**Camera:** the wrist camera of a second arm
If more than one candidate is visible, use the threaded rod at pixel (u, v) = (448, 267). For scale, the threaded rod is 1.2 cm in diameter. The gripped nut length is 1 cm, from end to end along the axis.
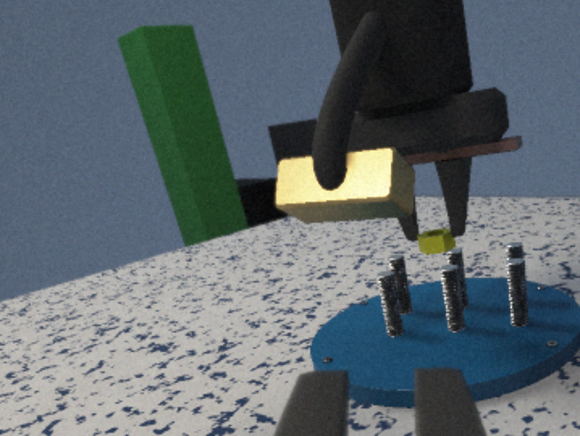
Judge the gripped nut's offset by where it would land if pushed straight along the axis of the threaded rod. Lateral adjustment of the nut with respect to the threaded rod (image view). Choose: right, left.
Right
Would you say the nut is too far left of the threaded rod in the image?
Yes
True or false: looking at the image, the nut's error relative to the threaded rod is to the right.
False
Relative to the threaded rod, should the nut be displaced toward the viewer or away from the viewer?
Away from the viewer
